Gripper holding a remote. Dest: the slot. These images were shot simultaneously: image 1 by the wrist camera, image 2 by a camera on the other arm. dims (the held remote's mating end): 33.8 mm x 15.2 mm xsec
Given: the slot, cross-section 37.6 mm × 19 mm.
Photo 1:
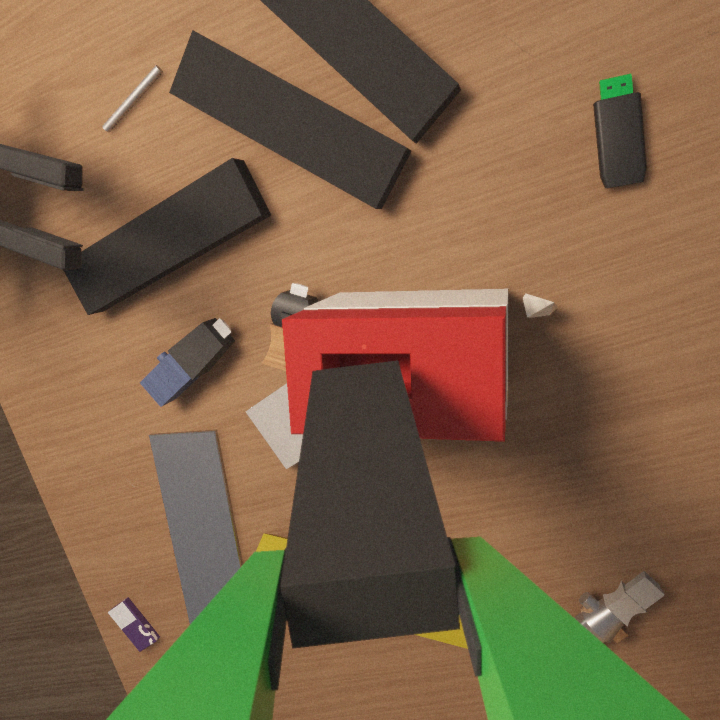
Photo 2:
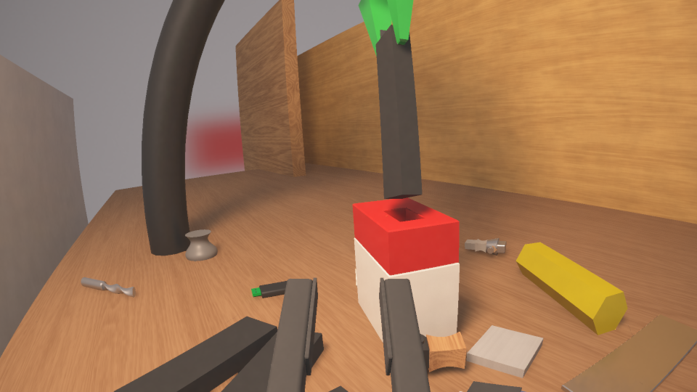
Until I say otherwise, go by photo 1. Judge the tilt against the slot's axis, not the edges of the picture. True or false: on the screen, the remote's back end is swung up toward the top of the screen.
False
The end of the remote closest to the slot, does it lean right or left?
It leans left.
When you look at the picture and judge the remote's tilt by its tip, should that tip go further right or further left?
The tip should go further right.
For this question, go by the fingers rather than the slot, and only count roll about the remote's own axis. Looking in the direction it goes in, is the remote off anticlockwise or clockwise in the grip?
anticlockwise
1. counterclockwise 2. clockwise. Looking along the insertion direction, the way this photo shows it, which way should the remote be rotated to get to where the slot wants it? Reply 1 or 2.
2
